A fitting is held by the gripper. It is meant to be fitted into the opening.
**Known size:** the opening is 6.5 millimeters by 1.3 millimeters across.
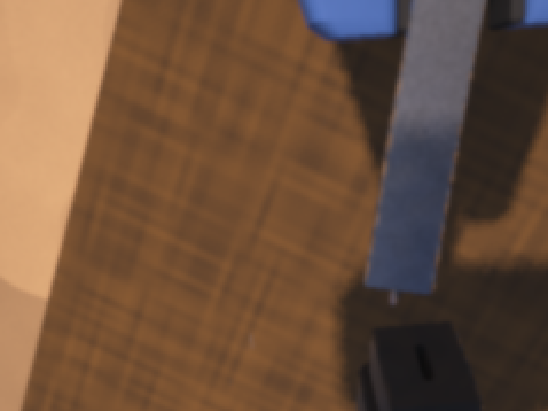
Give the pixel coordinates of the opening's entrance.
(424, 362)
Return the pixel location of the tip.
(395, 285)
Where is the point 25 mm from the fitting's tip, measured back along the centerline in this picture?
(440, 34)
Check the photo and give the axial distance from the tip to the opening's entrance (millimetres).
10 mm
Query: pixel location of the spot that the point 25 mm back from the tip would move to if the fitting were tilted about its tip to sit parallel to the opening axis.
(413, 18)
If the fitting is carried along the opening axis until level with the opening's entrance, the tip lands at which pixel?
(391, 360)
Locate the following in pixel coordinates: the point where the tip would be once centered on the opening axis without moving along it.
(432, 287)
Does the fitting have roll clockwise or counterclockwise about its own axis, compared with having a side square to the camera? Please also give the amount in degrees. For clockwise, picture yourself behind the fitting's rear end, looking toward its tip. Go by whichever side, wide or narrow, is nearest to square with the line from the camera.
Counterclockwise, 2°
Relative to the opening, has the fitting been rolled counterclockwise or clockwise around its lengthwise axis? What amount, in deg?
Clockwise, 13°
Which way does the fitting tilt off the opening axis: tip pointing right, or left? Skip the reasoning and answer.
Left
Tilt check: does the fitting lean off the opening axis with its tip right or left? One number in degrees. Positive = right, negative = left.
-5
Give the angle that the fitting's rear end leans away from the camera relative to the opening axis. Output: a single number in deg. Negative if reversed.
-7
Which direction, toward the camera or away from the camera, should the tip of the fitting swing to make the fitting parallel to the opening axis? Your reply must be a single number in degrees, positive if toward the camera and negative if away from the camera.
7
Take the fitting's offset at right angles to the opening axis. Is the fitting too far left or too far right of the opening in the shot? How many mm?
Left, 4 mm
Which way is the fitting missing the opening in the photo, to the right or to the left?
It's missing it to the left.
